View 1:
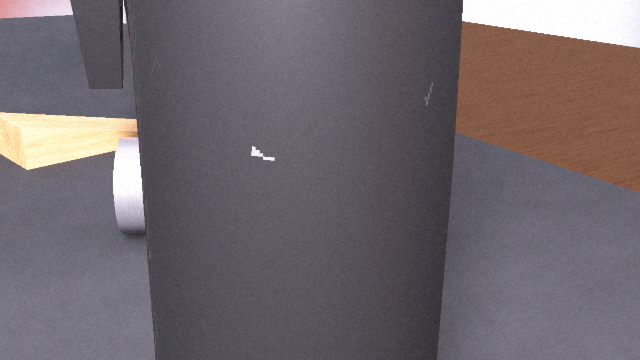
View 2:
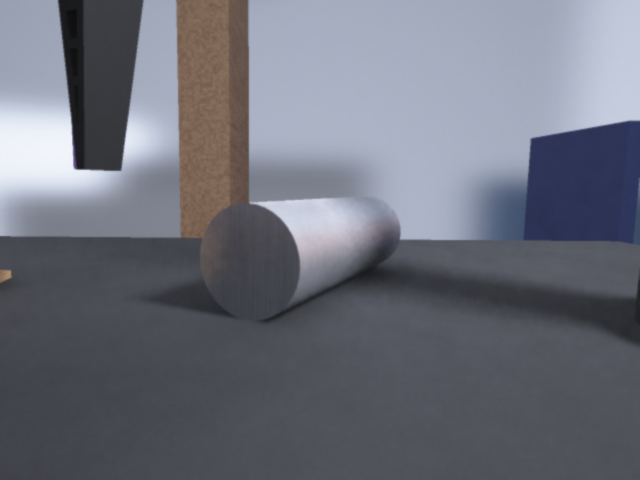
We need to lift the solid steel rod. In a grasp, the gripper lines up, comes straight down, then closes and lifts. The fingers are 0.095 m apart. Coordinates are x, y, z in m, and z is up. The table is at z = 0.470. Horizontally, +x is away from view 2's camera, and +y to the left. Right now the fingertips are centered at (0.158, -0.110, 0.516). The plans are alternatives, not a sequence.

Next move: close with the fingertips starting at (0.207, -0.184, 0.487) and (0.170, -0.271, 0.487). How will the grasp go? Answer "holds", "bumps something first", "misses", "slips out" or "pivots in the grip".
holds

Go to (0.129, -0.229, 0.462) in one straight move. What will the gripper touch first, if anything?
The solid steel rod

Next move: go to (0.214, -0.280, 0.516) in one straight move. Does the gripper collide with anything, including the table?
No.
